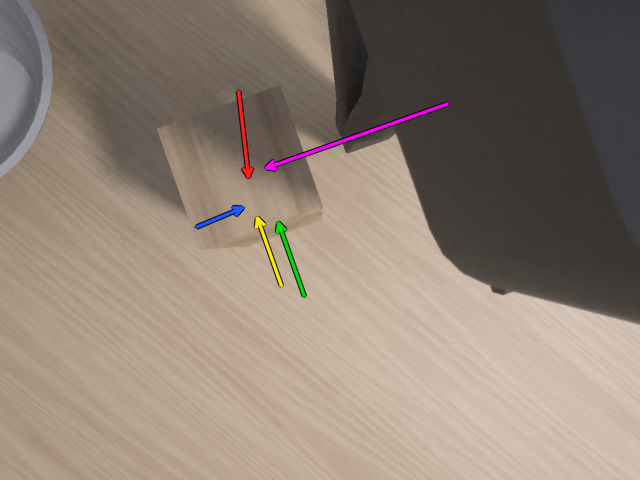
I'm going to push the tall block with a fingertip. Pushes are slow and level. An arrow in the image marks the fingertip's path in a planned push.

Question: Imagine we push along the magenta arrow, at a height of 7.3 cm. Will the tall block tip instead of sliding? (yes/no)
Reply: yes
